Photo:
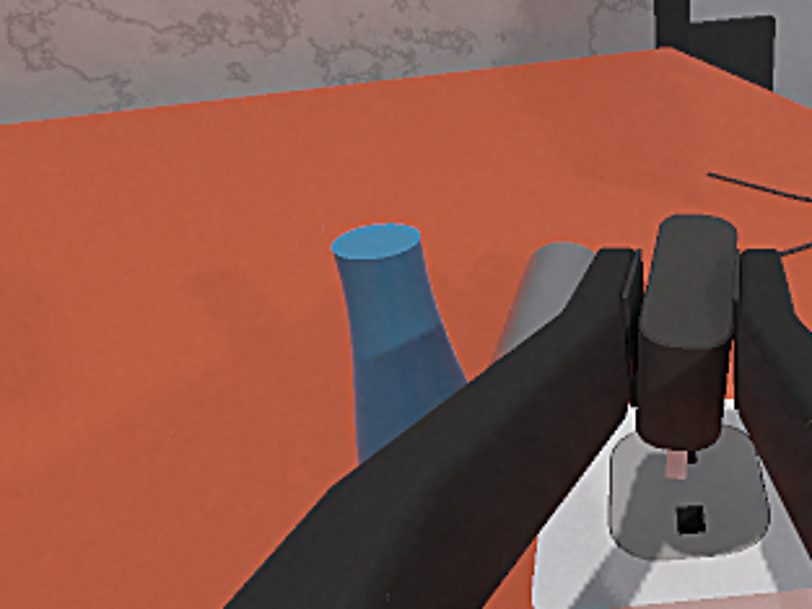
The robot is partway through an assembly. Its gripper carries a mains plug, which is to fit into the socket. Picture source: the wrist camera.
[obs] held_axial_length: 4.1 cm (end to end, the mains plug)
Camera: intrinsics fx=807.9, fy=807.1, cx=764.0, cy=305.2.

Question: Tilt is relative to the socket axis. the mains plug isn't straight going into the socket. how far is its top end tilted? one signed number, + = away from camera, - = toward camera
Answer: -5.0°

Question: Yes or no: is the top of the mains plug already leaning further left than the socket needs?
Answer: no

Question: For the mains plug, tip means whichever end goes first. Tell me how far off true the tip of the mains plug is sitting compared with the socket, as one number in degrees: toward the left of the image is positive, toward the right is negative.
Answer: 4.0°

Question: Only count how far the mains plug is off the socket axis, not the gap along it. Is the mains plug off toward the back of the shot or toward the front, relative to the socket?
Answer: Toward the front

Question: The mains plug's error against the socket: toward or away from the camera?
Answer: Toward

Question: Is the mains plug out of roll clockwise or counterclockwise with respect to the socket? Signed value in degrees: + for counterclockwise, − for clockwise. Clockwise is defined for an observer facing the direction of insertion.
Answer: -8.0

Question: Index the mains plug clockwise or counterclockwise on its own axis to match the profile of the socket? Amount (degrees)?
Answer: counterclockwise, 8.0°

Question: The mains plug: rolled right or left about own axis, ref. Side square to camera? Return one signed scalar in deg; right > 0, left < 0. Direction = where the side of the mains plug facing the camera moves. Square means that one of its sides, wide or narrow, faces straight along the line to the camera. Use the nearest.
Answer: -1.5

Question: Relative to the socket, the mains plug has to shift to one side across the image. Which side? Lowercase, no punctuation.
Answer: right

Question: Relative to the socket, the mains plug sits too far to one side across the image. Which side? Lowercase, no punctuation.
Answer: left
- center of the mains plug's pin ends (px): (680, 430)
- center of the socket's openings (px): (687, 484)
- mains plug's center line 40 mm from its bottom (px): (692, 274)
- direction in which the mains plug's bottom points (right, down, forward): [-0.12, 0.81, 0.57]
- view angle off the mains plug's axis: 45.8°
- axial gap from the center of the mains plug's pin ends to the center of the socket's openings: 18.4 mm
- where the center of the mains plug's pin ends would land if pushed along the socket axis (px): (682, 494)
